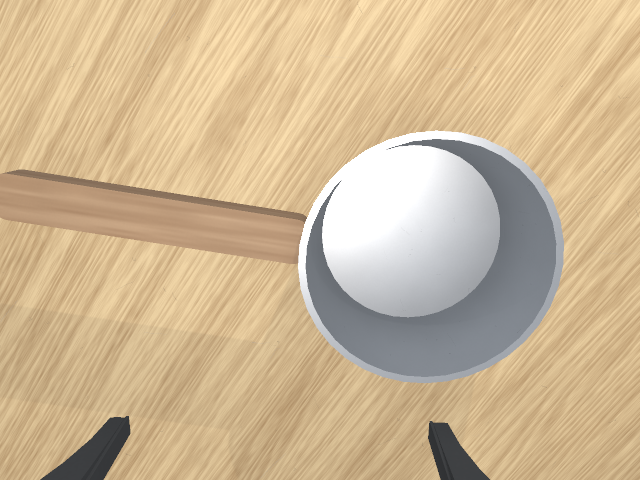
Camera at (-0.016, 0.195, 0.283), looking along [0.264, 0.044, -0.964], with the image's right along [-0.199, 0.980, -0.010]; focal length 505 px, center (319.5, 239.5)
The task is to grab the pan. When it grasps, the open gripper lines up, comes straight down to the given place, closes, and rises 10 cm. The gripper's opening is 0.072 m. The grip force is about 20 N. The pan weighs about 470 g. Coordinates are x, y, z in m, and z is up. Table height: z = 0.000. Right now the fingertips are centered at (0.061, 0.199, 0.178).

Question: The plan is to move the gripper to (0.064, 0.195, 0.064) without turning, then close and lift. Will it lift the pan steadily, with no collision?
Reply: No
